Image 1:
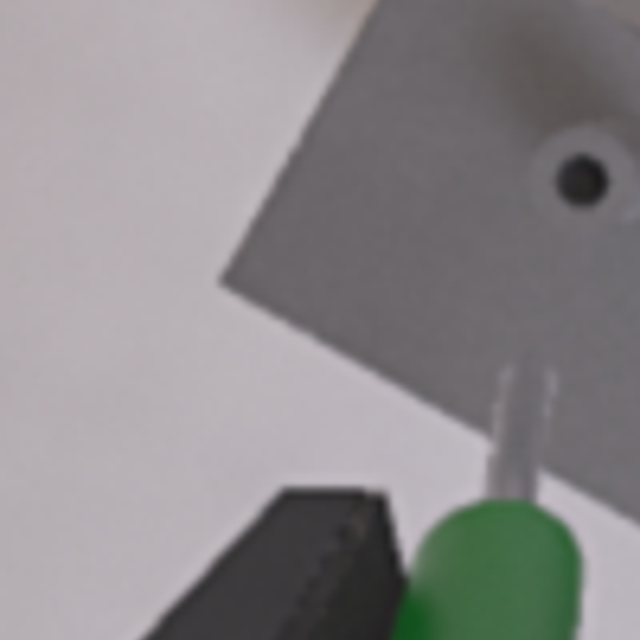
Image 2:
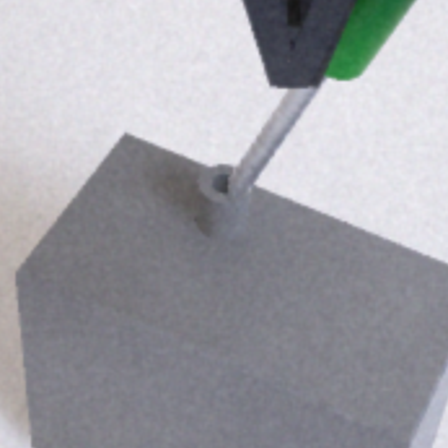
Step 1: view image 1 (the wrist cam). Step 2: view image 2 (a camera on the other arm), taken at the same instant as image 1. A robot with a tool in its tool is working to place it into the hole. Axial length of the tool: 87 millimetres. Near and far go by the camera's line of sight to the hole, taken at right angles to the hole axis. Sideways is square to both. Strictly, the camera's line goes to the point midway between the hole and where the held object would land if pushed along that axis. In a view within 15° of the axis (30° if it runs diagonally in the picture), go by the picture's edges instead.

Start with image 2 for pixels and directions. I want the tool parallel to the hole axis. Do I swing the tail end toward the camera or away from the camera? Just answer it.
away
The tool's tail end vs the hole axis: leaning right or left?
right
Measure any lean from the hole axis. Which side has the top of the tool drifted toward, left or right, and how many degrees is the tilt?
Right, 18°
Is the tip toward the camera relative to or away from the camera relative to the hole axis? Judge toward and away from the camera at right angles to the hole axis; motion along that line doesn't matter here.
toward
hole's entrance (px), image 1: [582, 181]
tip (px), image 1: [531, 354]
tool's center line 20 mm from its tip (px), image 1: [512, 479]
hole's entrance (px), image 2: [225, 183]
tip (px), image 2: [228, 200]
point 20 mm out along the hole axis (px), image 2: [234, 76]
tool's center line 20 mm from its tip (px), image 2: [287, 113]
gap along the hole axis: 0.78 cm
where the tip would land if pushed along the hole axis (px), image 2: [224, 239]
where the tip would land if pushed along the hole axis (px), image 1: [573, 330]
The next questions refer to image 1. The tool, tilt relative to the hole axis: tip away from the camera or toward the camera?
away
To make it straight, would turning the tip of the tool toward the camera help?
Yes
